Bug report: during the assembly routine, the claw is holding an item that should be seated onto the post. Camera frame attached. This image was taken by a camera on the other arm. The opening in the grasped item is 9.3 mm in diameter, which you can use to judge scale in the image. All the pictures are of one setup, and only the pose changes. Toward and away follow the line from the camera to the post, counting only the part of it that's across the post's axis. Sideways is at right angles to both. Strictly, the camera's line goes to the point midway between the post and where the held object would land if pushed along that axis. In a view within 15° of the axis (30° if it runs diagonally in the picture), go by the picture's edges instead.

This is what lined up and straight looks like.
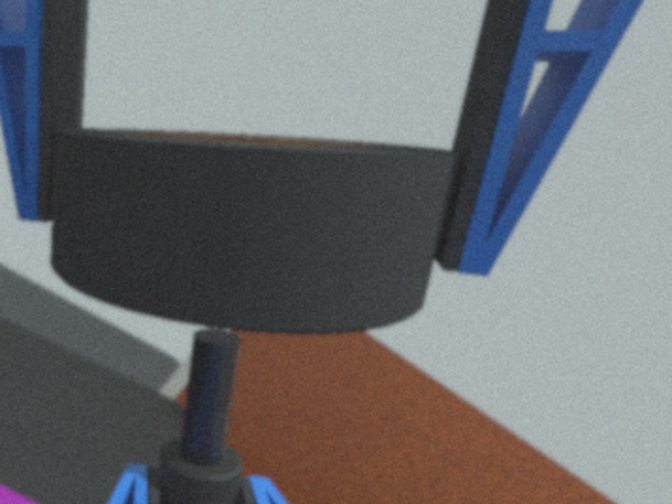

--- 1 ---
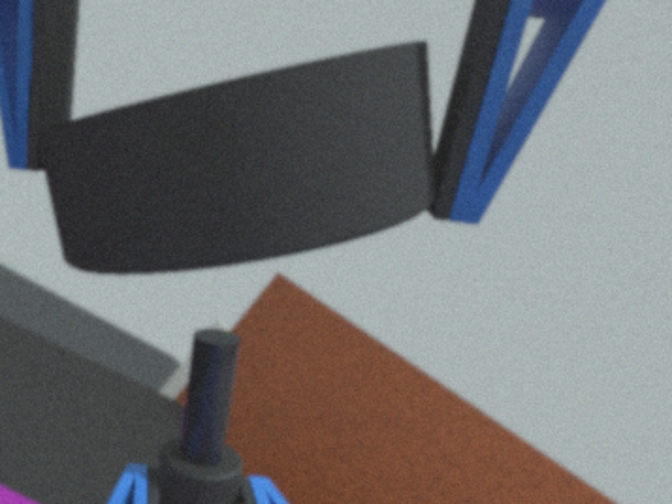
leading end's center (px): (234, 227)
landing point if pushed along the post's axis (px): (220, 329)

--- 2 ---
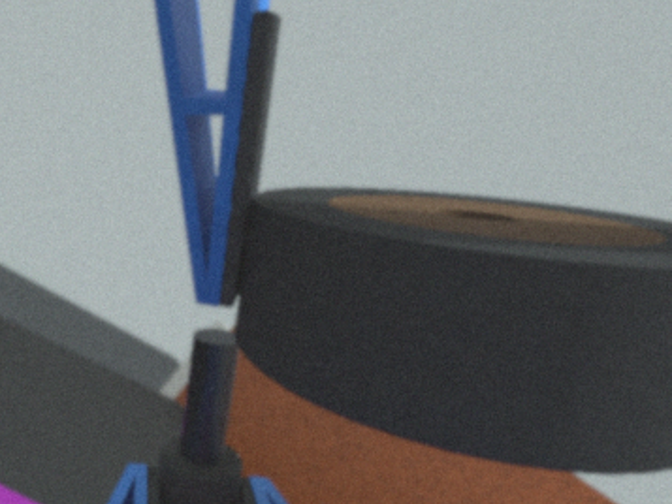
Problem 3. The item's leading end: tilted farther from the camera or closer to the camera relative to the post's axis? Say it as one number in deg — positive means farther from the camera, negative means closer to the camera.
0
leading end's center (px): (438, 364)
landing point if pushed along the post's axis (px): (433, 383)

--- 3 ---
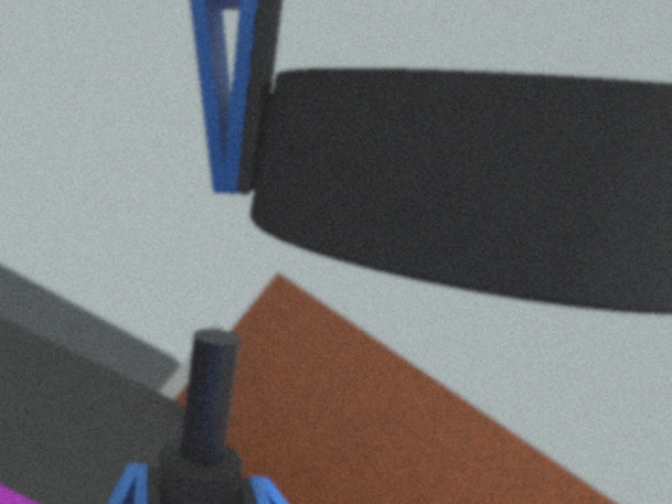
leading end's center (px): (451, 248)
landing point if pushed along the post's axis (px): (421, 367)

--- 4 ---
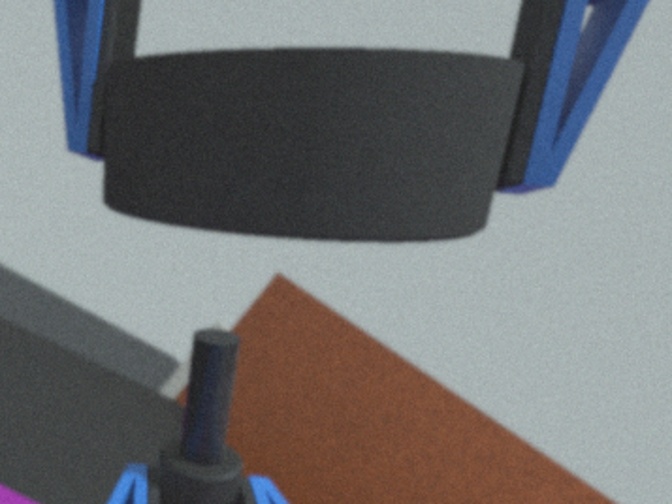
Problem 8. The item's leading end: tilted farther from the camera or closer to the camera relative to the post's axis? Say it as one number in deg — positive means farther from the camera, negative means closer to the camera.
-1
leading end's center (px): (276, 211)
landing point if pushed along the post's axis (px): (258, 331)

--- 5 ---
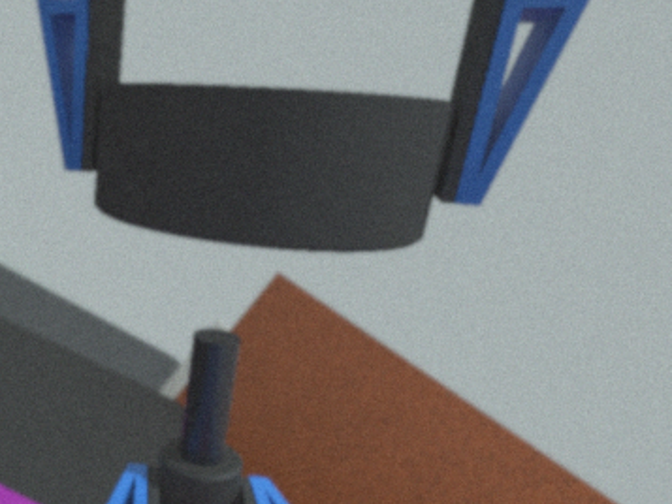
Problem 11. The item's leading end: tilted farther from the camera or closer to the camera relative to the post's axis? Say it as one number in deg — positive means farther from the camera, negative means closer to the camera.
0
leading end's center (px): (247, 217)
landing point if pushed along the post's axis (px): (234, 308)

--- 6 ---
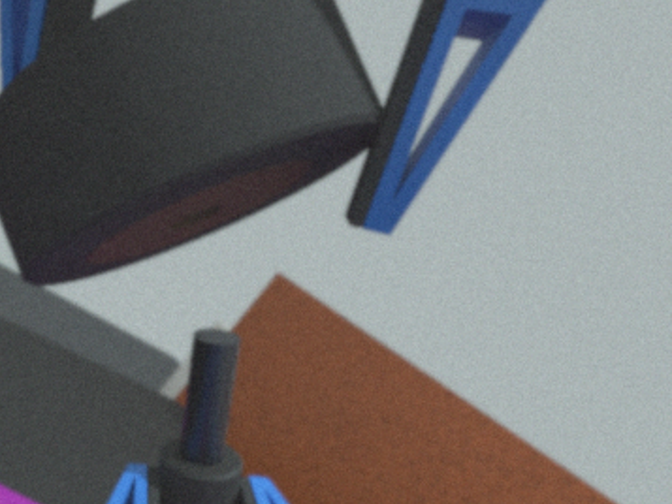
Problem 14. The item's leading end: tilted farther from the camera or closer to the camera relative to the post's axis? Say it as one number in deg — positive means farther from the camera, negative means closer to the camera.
-18
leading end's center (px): (196, 217)
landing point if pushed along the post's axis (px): (182, 338)

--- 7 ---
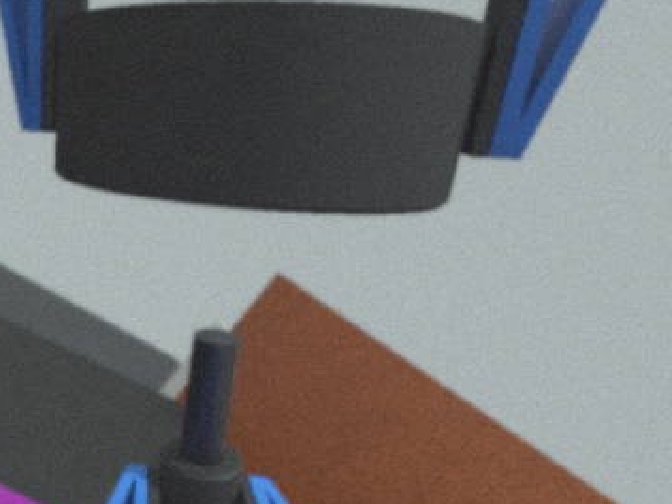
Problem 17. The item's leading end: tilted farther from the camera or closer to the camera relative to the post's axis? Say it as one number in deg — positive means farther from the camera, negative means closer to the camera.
0
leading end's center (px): (237, 184)
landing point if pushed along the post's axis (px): (217, 336)
